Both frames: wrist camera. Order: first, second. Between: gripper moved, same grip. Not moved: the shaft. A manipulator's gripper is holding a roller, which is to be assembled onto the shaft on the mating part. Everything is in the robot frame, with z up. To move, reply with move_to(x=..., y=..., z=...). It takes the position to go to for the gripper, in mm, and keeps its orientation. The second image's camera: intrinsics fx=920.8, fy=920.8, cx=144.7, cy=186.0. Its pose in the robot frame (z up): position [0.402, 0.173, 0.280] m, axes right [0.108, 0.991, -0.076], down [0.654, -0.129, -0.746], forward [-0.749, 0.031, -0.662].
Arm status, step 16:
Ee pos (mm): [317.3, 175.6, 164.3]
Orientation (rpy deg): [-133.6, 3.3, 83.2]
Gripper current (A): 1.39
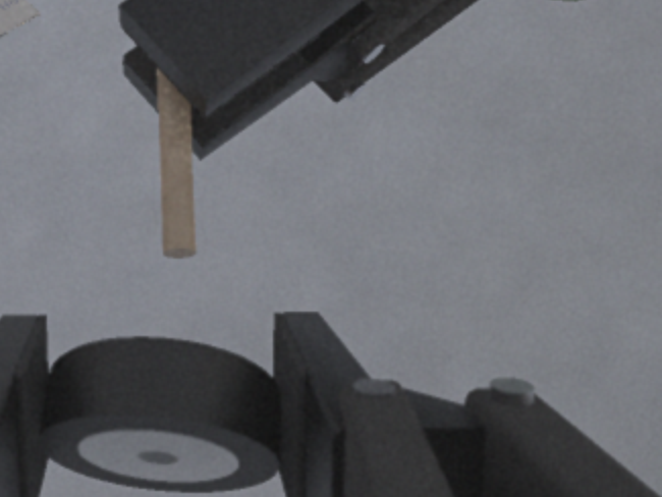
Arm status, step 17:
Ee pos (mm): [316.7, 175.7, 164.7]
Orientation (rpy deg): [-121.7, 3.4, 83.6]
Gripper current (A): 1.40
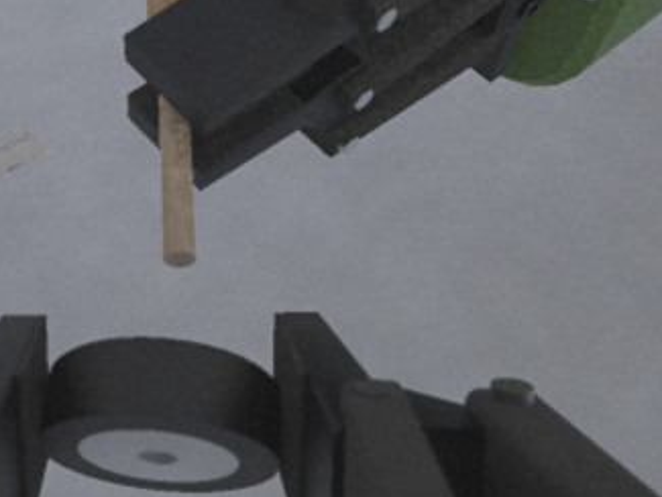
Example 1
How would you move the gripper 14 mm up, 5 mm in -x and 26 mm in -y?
move_to(x=311.7, y=149.7, z=178.7)
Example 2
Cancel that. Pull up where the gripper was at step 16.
[317.3, 175.6, 164.3]
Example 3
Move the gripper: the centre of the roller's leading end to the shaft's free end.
move_to(x=299.5, y=180.7, z=172.4)
